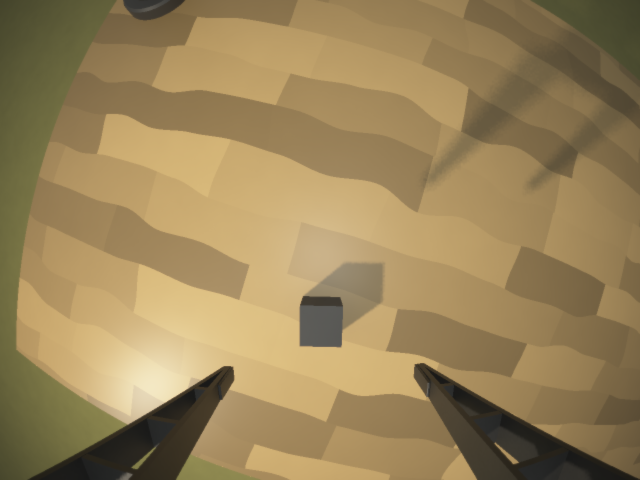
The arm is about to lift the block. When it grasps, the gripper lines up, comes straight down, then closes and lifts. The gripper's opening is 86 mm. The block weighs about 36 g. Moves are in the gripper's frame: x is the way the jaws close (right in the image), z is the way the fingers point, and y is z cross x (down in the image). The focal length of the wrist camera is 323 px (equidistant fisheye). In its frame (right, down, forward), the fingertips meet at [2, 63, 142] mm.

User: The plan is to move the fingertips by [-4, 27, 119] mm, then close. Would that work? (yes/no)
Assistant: no

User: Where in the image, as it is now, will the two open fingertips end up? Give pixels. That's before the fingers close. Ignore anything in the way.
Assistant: [267, 345] and [369, 344]
